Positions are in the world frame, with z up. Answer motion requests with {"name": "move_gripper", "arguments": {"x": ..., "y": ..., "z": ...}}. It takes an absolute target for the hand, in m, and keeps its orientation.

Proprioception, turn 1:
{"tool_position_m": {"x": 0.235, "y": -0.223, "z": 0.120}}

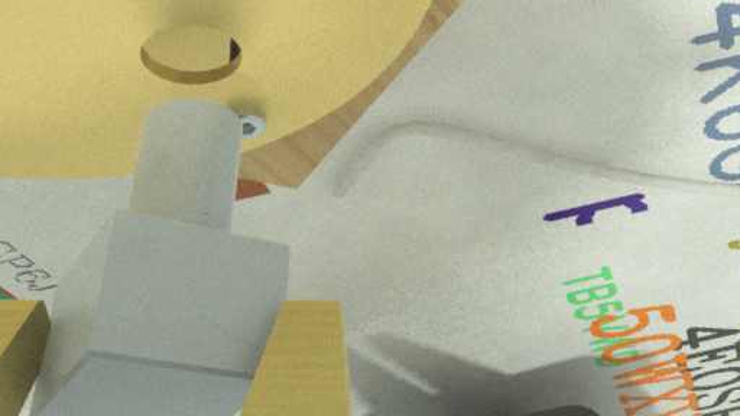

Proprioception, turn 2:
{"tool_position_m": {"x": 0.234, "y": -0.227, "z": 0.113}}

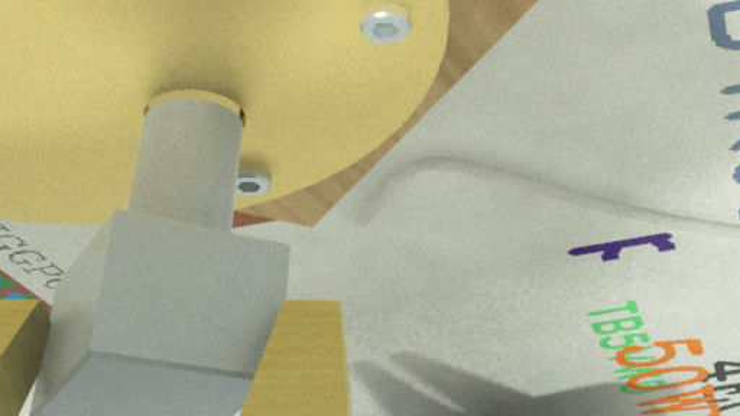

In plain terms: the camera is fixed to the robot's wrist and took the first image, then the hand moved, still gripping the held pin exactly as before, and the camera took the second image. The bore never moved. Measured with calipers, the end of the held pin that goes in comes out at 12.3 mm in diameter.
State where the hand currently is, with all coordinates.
{"x": 0.234, "y": -0.227, "z": 0.113}

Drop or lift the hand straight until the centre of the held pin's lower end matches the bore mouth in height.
{"name": "move_gripper", "arguments": {"x": 0.234, "y": -0.227, "z": 0.112}}
